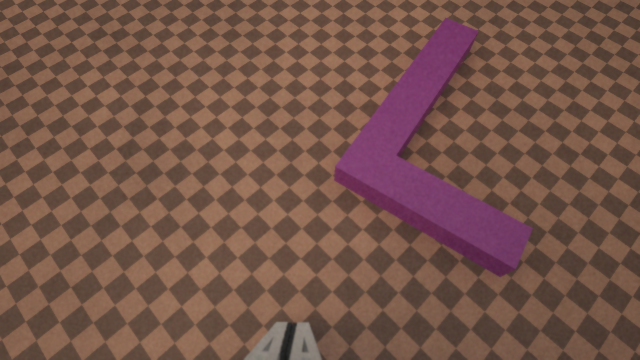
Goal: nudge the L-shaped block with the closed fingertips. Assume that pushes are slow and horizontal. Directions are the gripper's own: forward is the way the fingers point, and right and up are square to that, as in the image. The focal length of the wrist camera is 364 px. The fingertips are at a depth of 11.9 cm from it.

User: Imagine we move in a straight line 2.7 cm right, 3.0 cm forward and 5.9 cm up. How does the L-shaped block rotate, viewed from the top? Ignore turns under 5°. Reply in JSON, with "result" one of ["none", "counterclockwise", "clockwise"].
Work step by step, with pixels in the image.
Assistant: The push goes from [292, 335] to [365, 161].
In the image, it goes mostly up.
The center of mass is at [422, 136].
The push's line passes left of the center of mass.
Pushing up, left of the center of mass, turns it clockwise.
Answer: {"result": "clockwise"}

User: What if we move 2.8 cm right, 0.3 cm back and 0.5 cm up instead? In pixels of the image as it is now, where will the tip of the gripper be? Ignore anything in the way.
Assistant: [379, 324]

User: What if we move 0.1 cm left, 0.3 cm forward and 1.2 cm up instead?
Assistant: [290, 296]

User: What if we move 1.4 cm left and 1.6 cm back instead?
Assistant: [239, 358]
